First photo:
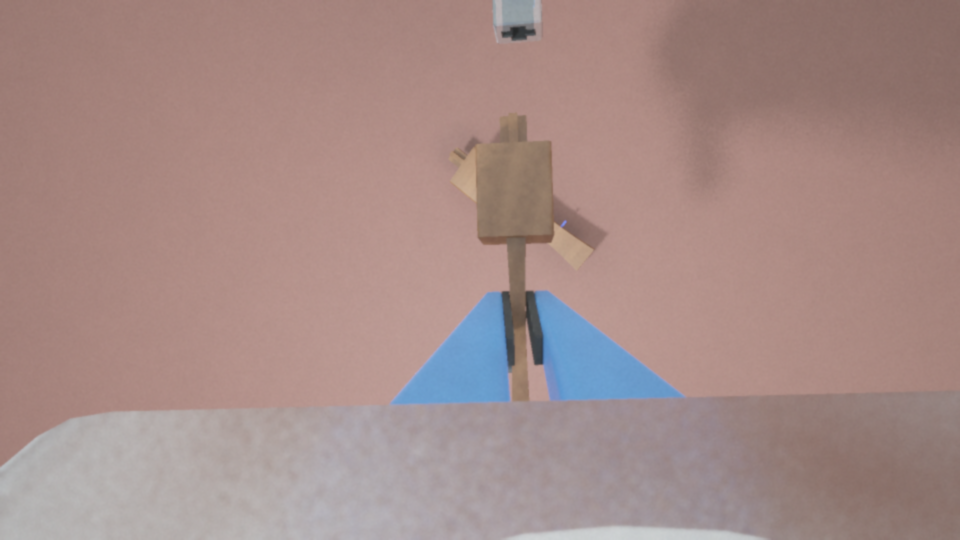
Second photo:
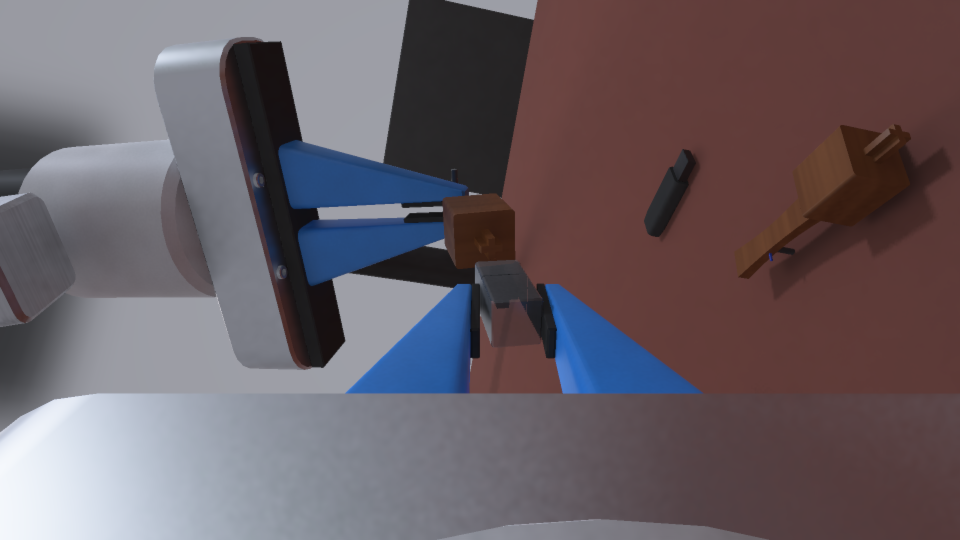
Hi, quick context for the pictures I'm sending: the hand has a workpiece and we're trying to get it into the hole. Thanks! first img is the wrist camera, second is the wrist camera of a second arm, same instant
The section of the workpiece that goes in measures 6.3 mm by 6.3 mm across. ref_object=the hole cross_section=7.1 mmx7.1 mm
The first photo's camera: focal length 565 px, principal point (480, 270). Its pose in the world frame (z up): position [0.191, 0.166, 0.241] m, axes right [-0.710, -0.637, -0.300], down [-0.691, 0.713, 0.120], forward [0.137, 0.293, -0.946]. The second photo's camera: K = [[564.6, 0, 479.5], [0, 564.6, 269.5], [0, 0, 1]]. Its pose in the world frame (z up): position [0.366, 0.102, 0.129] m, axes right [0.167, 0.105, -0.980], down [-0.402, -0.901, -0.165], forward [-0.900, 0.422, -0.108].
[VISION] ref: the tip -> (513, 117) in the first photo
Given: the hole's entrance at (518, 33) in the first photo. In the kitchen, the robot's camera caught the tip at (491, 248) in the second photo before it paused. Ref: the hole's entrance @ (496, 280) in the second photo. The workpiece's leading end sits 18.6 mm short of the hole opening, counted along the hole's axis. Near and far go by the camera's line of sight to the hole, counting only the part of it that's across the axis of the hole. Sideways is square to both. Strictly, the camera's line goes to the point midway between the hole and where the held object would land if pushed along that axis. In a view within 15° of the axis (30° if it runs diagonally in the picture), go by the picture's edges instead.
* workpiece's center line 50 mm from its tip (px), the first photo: (518, 331)
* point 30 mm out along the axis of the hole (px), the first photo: (522, 163)
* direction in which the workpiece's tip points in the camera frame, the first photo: [-0.02, -1.00, 0.06]
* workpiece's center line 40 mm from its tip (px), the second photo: (464, 211)
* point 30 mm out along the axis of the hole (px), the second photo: (478, 242)
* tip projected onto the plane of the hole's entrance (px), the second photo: (504, 273)
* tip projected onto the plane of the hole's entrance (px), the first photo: (510, 37)
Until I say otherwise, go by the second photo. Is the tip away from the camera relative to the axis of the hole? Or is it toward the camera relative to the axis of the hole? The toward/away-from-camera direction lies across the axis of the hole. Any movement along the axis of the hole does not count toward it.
toward
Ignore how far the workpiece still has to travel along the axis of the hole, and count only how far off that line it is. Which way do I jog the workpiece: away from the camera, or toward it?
away
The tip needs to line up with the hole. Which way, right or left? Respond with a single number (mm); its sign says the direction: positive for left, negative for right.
2.6
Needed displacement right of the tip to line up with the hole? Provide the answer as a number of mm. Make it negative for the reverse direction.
-2.6
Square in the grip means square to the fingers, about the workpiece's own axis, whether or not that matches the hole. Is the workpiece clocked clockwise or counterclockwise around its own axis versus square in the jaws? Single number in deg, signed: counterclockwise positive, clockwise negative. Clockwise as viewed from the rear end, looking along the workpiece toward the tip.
4
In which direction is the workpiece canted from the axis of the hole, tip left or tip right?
right
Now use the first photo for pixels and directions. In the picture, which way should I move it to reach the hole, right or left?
right
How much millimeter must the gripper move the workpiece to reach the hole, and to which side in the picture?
1.8 mm to the right
